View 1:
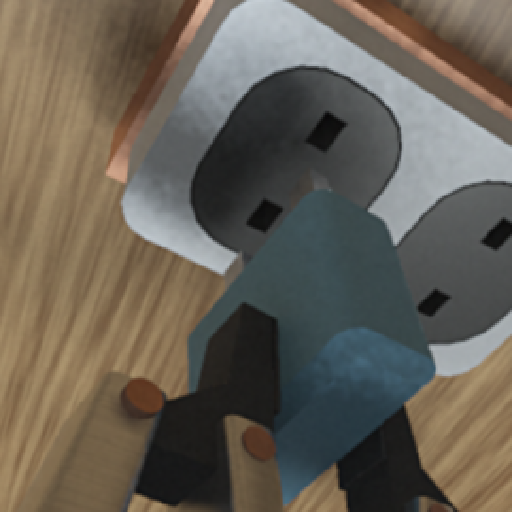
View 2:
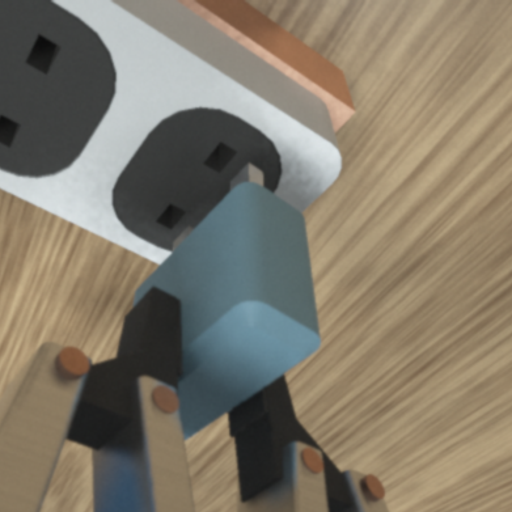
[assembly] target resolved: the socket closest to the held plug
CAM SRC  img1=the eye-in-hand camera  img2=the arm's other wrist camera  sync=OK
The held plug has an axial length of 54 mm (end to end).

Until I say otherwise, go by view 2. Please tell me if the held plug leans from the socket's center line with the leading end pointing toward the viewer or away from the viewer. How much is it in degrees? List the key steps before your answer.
If it were straight, the held plug would be seen about 39° from end-on
It's seen about 36° from end-on
Its back end leans 39 - 36 = 3° toward the viewer, so its leading end points away from the viewer
Answer: Away, 3°
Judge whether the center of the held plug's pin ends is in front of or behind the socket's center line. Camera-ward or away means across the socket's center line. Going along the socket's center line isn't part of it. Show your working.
View 2: leading end at (215, 207), socket at (194, 188)
View 1: leading end at (272, 225), socket at (294, 176)
Let g be the gap along the axis, d the offset away from view 2's camera, and s the offset to the right in view 2
s ≈ 5.2 mm
In view 2 it looks 4.3 mm out along the axis: 0.61 g + 0.8 d - 0.02 s = 4.3
In view 1 it looks 8.5 mm out along the axis: 0.5 g - 0.86 d - 0.1 s = 8.5
Solving: g = 11.9 mm, d = -3.6 mm
Answer: In front
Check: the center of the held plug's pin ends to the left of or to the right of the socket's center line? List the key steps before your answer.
Leading end at (215, 207), socket at (194, 188)
Gap along the axis ≈ 12.0 mm
Pushed straight in, it lands at (214, 176)
Its miss has a component of 20.7 px to the right
Scale that way ≈ 4.02 px/mm
Offset = 20.7 / 4.02 = 5.1 mm
Answer: Right
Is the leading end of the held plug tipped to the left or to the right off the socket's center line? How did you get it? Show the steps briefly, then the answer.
Leading end at (215, 207)
50 mm back along its center line: (210, 376)
If it were straight, that would be at (220, 384)
The difference has a component of 10.2 px to the left
At about 5.6 px/mm, that's 10.2 / 5.6 = 1.8 mm
Its back end leans asin(1.8 / 50) = 2° that way, so its leading end points to the right
Answer: Right
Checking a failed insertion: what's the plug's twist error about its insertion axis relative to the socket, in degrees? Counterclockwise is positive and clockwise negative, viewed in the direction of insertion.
-2°
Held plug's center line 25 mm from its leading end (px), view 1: (286, 312)
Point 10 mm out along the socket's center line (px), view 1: (298, 202)
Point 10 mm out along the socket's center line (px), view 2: (194, 214)
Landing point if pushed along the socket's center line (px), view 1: (269, 193)
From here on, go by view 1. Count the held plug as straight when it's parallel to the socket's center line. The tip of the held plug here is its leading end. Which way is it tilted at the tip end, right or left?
left
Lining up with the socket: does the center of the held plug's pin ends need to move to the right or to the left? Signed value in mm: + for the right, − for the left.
5.4
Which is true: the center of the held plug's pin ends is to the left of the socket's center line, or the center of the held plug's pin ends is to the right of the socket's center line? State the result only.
Left
